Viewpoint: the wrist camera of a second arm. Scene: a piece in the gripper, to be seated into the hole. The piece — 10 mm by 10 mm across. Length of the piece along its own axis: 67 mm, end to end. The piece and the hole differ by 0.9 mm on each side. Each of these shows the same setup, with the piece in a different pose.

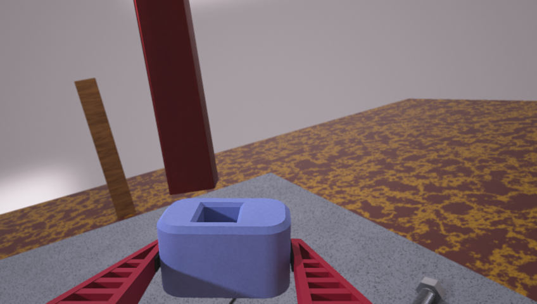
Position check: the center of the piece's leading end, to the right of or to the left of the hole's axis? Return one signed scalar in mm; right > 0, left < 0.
-5.7
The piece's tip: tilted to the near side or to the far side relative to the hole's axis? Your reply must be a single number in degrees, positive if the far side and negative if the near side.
-8
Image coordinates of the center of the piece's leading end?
x=195, y=186
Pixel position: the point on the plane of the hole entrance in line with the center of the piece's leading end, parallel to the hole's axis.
x=199, y=247
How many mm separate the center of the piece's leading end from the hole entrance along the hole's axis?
15.9 mm

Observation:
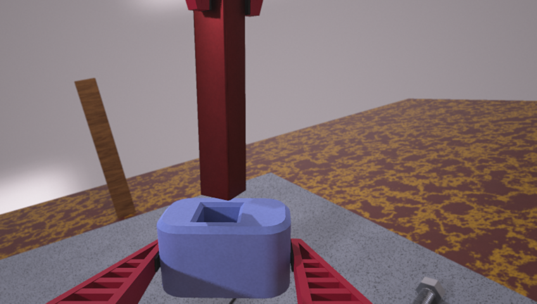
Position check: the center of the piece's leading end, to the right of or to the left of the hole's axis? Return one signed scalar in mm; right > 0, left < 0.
1.7
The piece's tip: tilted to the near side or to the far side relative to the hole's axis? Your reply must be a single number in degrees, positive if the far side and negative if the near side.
0
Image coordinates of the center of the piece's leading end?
x=223, y=192
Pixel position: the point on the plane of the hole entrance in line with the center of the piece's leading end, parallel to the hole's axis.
x=224, y=211
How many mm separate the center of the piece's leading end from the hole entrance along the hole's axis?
6.2 mm

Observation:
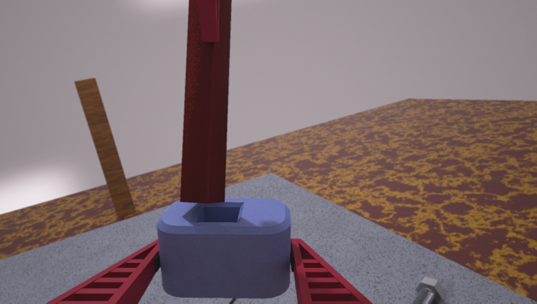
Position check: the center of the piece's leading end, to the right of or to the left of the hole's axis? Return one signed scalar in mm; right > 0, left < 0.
-4.6
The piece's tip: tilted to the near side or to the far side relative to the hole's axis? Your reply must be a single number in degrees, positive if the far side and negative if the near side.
-19
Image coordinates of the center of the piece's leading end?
x=202, y=201
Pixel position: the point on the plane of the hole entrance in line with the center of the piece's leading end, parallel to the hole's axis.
x=203, y=209
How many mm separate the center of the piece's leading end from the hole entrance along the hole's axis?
2.5 mm

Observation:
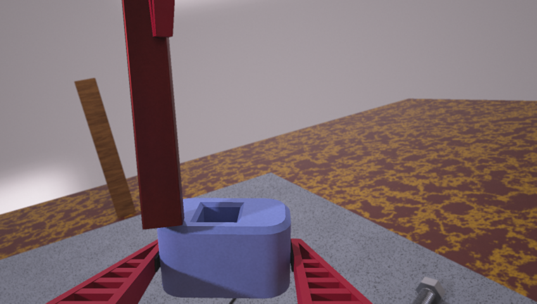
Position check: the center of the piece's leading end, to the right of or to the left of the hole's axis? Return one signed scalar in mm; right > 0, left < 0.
-15.2
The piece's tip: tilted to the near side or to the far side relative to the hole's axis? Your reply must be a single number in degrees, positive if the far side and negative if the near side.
-14
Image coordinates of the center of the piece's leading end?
x=164, y=223
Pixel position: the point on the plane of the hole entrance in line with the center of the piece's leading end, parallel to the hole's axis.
x=165, y=228
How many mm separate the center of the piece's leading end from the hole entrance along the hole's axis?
1.6 mm

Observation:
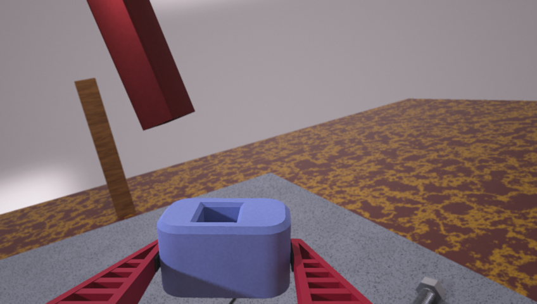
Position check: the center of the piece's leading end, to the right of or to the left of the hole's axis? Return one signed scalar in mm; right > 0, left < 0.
-11.5
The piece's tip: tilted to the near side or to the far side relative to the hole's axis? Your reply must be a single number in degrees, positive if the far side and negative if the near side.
-11
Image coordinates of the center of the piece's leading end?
x=169, y=120
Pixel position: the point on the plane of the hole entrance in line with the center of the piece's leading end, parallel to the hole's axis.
x=178, y=229
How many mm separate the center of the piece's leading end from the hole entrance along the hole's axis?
29.7 mm

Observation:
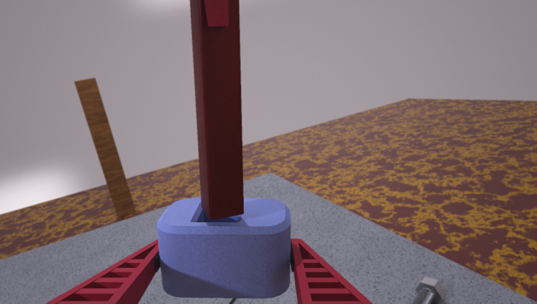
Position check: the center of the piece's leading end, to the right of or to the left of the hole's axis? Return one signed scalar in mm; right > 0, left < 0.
1.0
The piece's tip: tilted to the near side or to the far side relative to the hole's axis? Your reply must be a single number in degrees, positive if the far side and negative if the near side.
0
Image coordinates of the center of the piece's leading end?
x=222, y=210
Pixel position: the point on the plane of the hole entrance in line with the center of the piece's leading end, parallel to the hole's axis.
x=222, y=217
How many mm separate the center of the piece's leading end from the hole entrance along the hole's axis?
2.2 mm

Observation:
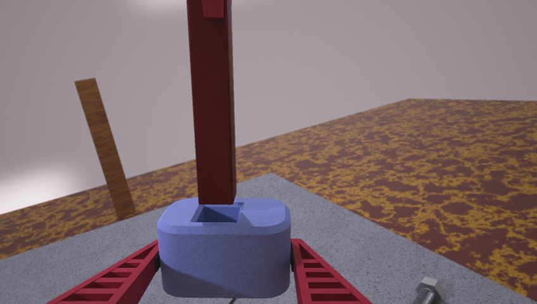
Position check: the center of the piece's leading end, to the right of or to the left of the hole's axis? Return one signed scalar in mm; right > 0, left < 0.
0.0
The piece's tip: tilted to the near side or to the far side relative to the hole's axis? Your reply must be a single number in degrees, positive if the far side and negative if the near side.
0
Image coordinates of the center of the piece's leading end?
x=218, y=197
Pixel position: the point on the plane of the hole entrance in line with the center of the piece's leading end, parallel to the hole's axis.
x=218, y=211
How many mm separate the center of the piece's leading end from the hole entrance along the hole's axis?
4.4 mm
